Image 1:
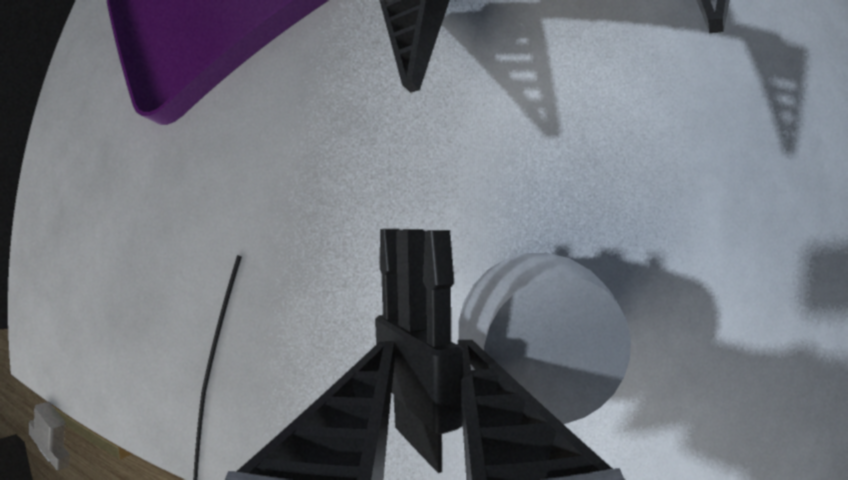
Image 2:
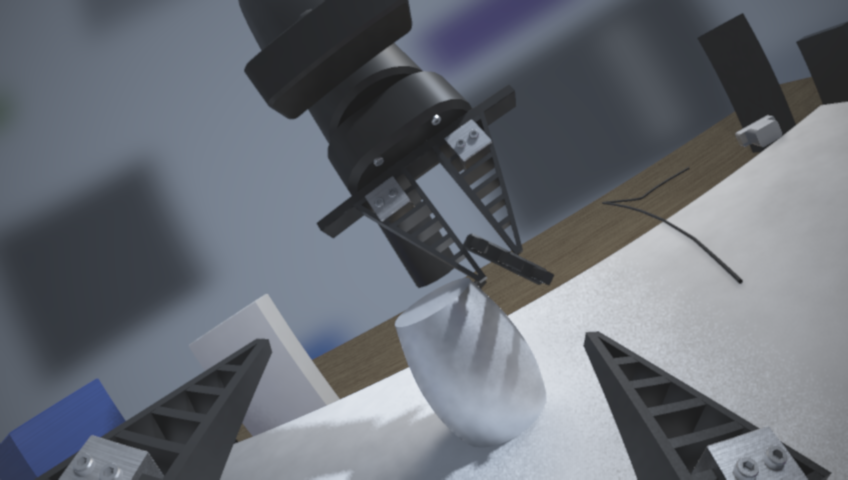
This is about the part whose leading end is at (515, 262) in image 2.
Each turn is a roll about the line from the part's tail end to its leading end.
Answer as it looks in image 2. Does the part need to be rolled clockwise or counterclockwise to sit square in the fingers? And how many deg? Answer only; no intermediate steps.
28° clockwise
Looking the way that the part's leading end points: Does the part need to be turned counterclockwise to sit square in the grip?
Yes
